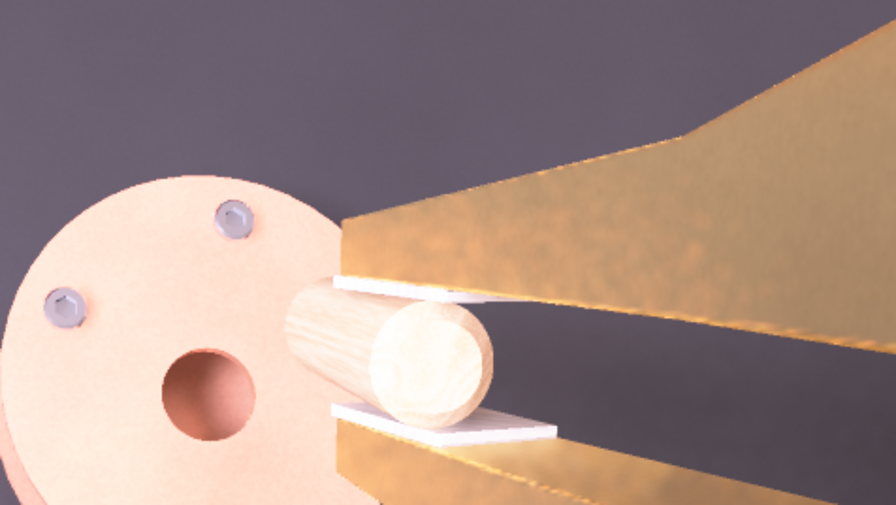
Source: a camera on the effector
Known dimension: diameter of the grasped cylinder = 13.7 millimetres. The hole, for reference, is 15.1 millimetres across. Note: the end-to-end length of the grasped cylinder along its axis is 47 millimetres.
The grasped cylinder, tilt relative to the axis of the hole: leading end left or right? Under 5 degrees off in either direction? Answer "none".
none
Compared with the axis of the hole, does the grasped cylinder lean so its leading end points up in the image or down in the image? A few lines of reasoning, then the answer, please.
Leading end at (331, 325)
30 mm back along its center line: (393, 349)
If it were straight, that would be at (401, 257)
The difference has a component of 88.0 px down in the image
At about 8.25 px/mm, that's 88.0 / 8.25 = 10.7 mm
Its upper end leans asin(10.7 / 30) = 21° that way, so its leading end points up in the image
Answer: up
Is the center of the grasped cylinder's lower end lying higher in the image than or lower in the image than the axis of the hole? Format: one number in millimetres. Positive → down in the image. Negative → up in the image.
-1.9
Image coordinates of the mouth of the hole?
(209, 394)
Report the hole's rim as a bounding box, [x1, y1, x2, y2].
[161, 348, 255, 440]
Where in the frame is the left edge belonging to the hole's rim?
(161, 391)
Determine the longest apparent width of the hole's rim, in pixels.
96
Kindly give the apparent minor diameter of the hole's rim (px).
91
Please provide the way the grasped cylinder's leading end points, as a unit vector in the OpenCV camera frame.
[-0.25, -0.09, 0.96]
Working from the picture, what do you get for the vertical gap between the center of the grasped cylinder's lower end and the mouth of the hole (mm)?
36.6
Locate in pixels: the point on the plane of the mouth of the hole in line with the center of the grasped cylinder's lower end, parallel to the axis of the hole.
(269, 386)
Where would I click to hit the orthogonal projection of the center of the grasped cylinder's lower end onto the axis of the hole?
(261, 333)
